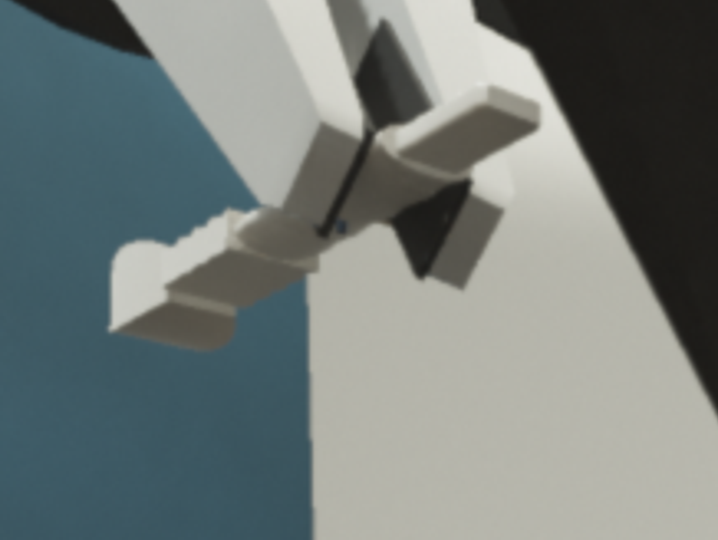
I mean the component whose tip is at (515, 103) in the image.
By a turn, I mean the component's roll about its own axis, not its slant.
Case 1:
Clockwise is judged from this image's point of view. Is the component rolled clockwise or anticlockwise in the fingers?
anticlockwise
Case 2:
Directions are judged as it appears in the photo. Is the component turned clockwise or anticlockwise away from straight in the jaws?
anticlockwise
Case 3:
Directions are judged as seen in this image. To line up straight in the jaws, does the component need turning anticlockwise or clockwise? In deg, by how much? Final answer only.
8° clockwise
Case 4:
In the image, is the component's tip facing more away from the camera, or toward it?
toward
